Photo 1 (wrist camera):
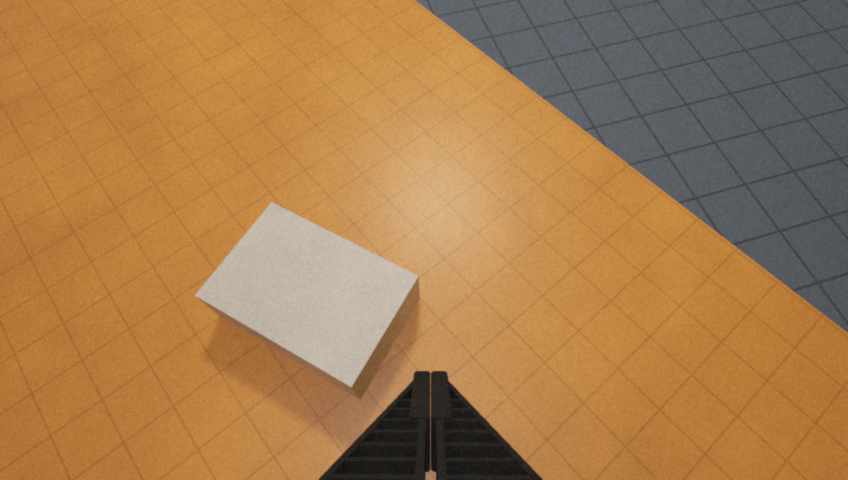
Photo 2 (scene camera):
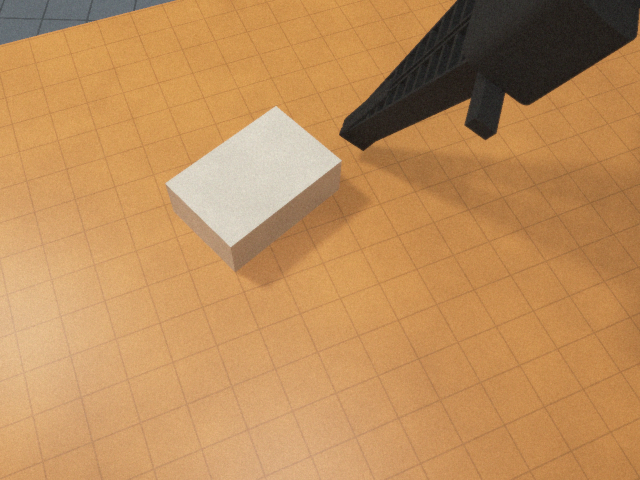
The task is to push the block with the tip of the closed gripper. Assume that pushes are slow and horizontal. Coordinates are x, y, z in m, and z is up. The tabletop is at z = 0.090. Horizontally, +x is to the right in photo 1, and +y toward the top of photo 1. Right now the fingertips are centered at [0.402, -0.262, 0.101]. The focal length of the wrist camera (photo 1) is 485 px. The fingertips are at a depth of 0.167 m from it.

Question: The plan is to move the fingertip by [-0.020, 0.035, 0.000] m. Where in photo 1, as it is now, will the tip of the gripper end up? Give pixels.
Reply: [376, 298]

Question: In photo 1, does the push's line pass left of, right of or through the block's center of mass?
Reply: Right of it

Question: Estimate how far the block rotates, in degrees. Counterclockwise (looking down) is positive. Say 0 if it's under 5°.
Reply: 18
